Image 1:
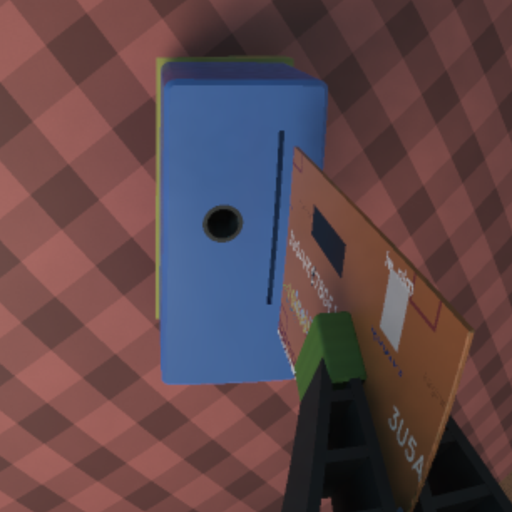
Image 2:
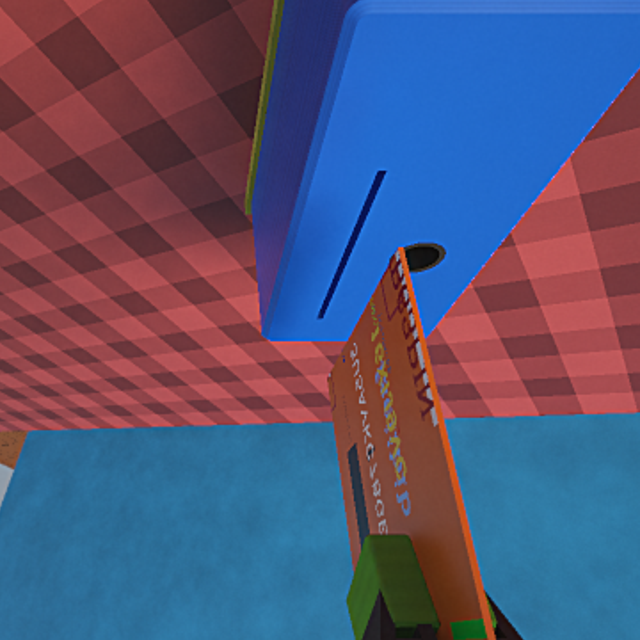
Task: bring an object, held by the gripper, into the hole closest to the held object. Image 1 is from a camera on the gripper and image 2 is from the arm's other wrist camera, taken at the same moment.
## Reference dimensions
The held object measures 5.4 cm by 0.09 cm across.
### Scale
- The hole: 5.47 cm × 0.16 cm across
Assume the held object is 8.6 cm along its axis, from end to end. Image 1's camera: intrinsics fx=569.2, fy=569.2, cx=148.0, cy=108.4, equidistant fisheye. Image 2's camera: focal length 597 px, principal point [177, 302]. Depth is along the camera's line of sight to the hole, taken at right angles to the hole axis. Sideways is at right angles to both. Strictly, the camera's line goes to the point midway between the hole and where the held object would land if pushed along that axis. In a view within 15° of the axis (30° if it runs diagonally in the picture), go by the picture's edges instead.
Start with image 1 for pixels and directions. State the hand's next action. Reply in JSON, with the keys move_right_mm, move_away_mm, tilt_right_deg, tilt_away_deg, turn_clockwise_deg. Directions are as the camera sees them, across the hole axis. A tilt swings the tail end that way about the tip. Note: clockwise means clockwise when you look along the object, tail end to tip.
{"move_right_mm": 0.2, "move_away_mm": 0.2, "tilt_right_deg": 0, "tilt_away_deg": 0, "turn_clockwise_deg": 0}
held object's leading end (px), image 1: [288, 245]
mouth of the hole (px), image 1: [276, 222]
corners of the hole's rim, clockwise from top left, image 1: [278, 133], [284, 133], [271, 302], [266, 302]
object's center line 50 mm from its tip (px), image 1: [346, 352]
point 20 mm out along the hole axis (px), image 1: [292, 251]
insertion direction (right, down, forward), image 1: [0.00, -0.18, 0.98]
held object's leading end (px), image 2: [357, 324]
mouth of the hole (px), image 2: [345, 258]
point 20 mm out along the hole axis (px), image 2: [359, 340]
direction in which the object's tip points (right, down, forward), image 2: [0.00, -0.86, 0.51]
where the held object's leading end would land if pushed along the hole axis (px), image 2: [346, 258]
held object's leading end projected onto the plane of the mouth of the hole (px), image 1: [275, 222]

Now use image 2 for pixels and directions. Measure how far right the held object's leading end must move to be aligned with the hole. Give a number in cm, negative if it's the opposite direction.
0.0
